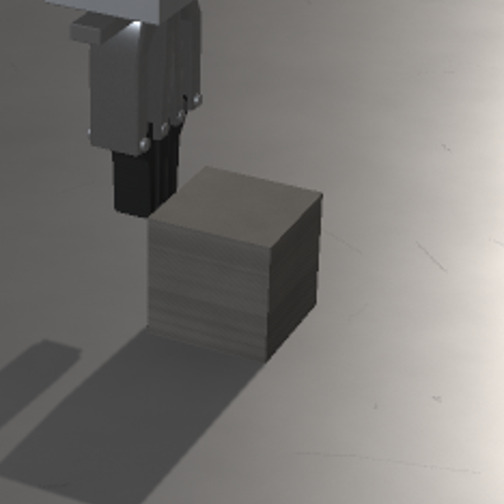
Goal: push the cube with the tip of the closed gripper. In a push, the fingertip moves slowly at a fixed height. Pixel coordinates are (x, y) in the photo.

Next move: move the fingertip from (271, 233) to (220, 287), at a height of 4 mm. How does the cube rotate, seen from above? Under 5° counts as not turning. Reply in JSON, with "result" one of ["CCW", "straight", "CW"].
{"result": "CCW"}
